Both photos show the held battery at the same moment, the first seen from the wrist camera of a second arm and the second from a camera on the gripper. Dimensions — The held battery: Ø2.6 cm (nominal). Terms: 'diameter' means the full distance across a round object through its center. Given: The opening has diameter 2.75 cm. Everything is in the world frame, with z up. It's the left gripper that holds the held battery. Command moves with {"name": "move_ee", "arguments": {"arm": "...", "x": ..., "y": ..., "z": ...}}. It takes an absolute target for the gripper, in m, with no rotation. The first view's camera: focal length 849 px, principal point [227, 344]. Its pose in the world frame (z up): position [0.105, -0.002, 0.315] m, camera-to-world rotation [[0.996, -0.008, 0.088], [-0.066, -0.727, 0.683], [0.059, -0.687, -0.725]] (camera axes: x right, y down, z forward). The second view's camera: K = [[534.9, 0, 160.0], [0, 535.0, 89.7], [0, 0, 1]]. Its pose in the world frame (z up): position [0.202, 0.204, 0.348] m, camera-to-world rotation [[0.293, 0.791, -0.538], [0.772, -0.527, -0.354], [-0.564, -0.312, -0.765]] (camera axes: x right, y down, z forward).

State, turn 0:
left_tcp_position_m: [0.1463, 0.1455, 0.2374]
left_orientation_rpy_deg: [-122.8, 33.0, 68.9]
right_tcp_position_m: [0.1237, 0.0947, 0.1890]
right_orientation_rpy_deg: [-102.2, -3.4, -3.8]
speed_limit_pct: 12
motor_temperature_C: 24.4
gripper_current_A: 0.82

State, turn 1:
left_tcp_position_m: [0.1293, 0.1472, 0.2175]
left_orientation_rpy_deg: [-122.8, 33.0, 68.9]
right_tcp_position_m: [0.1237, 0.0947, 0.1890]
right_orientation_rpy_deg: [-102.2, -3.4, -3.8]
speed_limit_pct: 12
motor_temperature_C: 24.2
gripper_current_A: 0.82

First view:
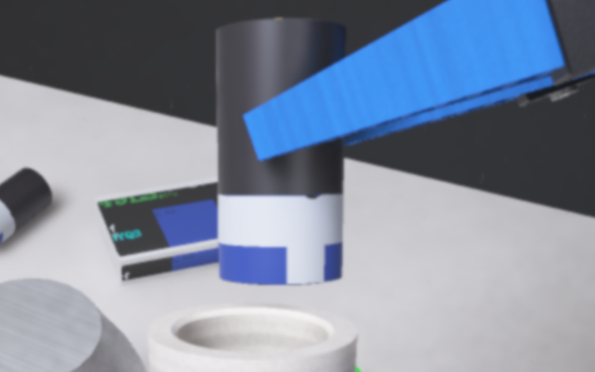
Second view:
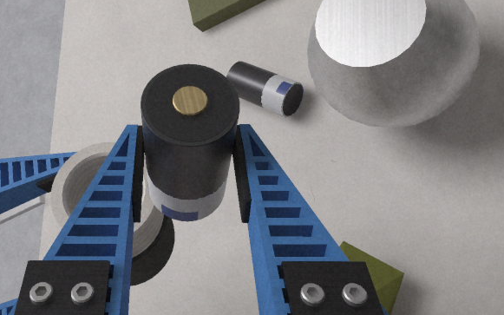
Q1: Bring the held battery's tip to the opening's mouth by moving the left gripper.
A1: {"name": "move_ee", "arguments": {"arm": "left", "x": 0.1202, "y": 0.1217, "z": 0.2285}}
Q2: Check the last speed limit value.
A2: 12%
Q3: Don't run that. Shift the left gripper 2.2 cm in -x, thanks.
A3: {"name": "move_ee", "arguments": {"arm": "left", "x": 0.1073, "y": 0.1472, "z": 0.2175}}
